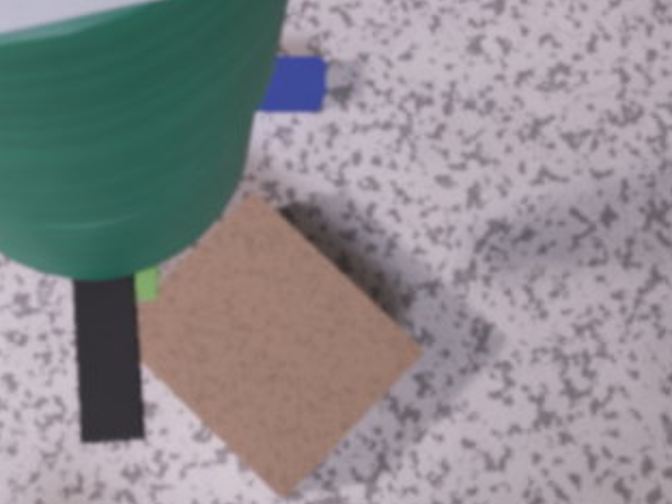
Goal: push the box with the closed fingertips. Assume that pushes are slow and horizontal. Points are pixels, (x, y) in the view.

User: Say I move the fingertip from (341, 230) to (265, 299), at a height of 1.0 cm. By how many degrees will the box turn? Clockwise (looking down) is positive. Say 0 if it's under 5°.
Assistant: -14
